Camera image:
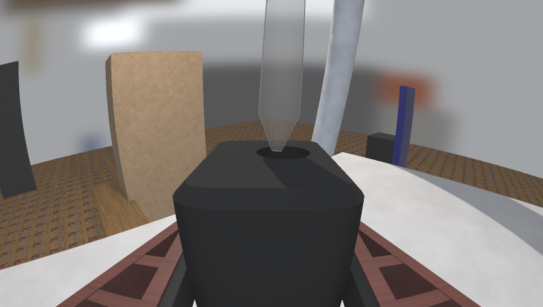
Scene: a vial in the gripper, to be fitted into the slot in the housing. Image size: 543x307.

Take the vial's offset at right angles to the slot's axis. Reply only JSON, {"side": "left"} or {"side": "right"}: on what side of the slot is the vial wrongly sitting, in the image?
{"side": "left"}

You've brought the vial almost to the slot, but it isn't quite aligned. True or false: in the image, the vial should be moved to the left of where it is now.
False

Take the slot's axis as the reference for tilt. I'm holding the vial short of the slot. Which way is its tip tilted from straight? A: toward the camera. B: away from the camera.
A

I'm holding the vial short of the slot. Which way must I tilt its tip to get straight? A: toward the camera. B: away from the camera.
B

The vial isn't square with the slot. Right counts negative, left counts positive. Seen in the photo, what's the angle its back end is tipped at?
-3.3°

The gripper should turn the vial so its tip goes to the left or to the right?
So the tip goes to the right.
